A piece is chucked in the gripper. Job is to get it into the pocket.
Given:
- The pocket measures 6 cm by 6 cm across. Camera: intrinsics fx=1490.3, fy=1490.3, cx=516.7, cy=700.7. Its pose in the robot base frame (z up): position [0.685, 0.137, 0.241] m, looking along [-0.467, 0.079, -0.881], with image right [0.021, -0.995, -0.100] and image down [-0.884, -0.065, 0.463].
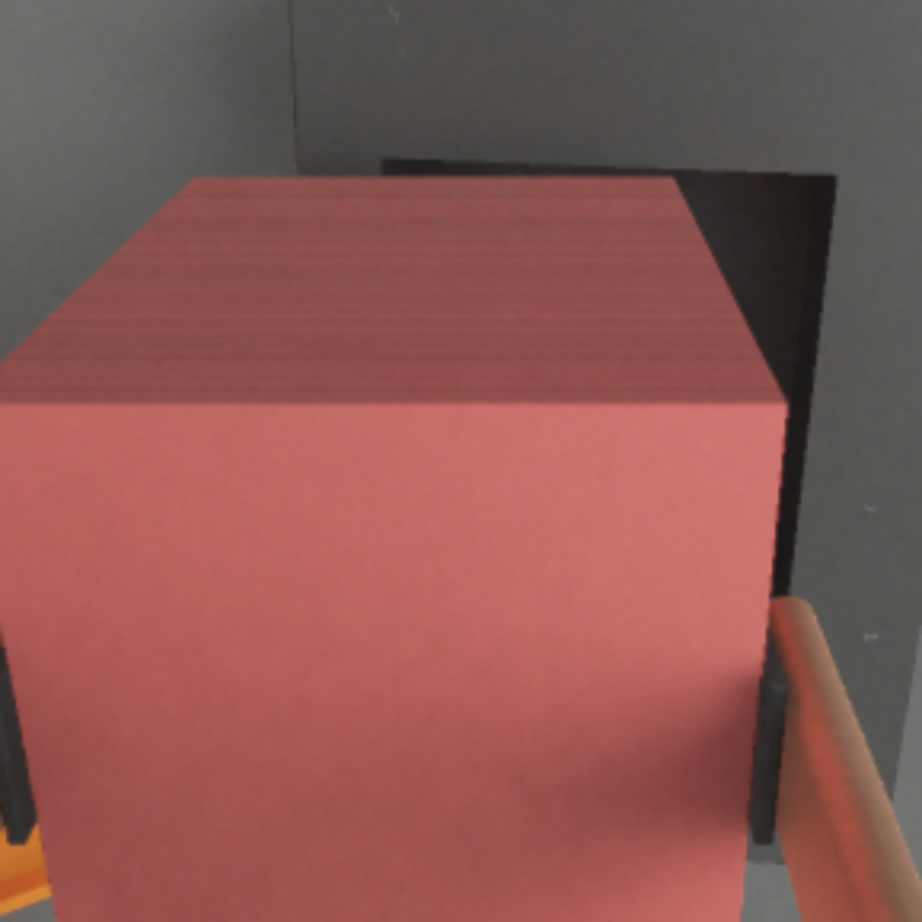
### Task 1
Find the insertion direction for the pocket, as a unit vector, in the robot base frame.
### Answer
[0.00, 0.00, -1.00]
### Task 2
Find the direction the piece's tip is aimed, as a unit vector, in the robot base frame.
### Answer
[0.02, 0.10, -0.99]
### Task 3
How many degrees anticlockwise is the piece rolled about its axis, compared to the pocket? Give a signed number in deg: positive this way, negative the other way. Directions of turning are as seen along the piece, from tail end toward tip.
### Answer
1
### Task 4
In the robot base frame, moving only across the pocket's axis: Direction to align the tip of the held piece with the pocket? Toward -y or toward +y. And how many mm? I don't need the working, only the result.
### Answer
-y, 20 mm
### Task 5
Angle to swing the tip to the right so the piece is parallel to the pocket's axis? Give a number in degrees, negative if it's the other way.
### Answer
6
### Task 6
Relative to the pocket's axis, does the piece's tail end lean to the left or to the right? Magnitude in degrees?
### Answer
Right, 6°
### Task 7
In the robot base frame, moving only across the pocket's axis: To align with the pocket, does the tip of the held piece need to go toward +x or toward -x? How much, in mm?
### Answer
0 mm
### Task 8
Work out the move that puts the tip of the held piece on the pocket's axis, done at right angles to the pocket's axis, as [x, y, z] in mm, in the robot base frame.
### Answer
[-0.5, -20.2, 0.0]
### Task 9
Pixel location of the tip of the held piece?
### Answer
(439, 409)
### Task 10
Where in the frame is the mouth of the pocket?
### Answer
(596, 390)
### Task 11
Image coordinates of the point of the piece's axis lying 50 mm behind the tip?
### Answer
(417, 561)
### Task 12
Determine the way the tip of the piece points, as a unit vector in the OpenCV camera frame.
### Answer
[0.00, -0.49, 0.87]
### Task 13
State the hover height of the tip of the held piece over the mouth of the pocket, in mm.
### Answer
14 mm
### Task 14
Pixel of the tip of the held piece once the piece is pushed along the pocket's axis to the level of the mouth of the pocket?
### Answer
(454, 380)
